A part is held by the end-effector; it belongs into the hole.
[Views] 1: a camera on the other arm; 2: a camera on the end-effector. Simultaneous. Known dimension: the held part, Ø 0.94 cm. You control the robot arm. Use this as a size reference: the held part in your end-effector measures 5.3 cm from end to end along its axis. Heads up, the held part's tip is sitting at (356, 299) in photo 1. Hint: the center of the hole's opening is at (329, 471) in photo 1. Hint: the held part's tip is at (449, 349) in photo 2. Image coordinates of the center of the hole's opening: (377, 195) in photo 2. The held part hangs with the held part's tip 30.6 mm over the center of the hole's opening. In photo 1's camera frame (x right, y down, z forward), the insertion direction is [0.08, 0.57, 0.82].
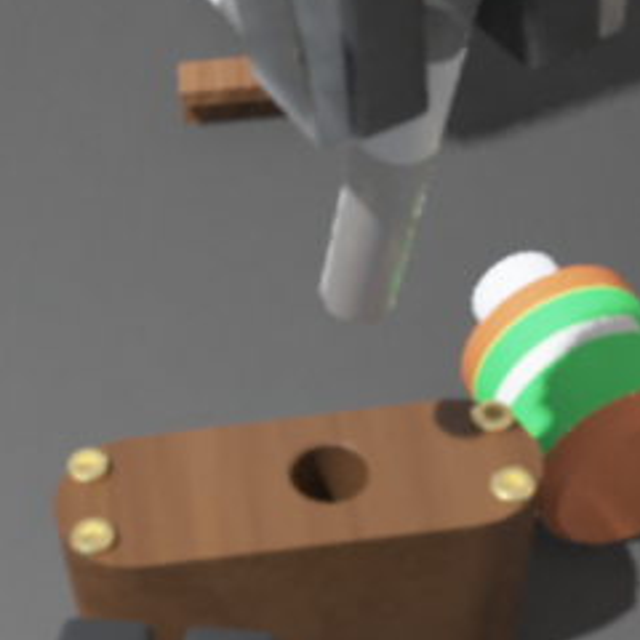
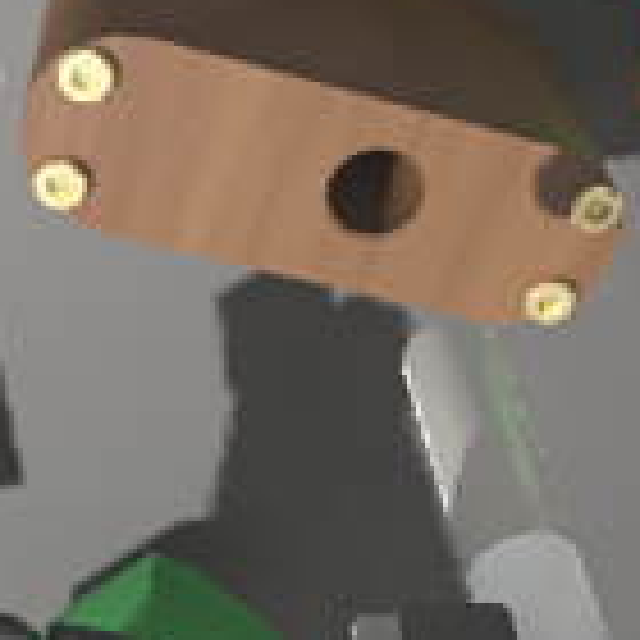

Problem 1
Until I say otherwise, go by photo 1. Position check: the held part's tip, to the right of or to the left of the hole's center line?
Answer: right
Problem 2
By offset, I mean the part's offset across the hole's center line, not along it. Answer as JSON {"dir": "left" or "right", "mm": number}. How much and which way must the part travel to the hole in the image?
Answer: {"dir": "left", "mm": 3.4}
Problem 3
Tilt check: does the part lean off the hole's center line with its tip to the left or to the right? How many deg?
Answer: 9° left
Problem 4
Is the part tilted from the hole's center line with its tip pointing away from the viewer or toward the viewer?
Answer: away
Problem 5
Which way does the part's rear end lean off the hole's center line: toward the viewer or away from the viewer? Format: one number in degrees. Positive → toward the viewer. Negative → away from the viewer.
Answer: 5
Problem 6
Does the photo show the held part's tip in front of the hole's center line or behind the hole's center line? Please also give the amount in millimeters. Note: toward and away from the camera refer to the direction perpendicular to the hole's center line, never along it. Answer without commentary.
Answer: 2.1 mm behind
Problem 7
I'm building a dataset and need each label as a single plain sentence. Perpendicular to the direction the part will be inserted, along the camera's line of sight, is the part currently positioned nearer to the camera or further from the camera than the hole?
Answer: It is positioned further from the camera.
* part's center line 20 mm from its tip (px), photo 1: (386, 179)
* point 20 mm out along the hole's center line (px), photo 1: (329, 370)
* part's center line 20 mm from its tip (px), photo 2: (502, 508)
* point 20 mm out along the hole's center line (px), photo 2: (396, 293)
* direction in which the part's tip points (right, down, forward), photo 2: [-0.17, -0.72, 0.67]
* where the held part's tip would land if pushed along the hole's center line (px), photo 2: (412, 191)
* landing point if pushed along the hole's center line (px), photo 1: (353, 459)
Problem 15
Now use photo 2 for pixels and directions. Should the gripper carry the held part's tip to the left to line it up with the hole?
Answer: yes
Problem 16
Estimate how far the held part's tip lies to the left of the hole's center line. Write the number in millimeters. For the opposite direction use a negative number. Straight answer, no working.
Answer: -4.0
